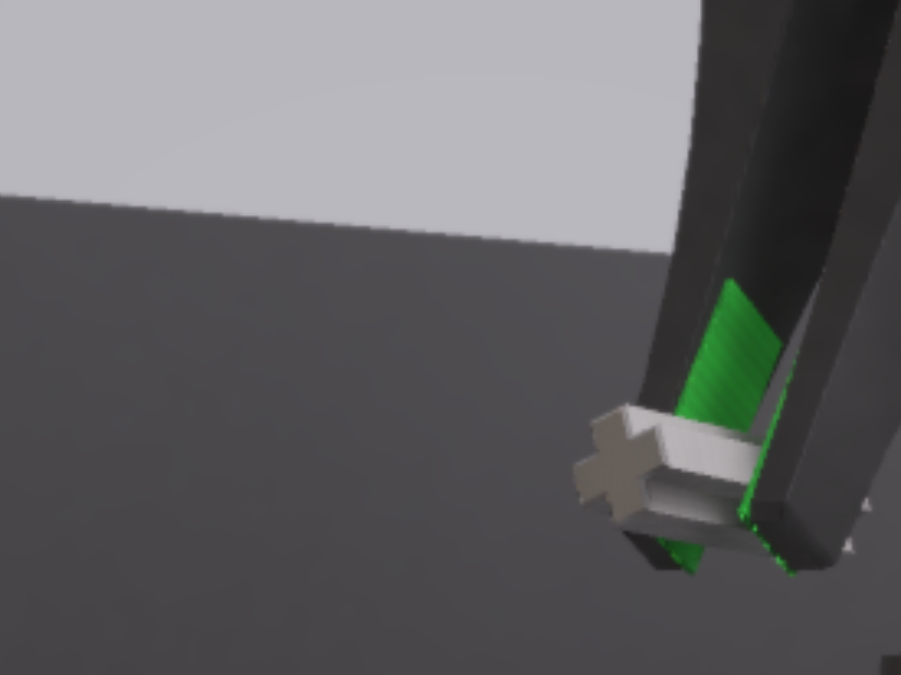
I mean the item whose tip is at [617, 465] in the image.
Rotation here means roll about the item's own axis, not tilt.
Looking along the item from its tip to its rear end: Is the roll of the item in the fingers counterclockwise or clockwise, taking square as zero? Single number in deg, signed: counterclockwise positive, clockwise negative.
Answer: 21
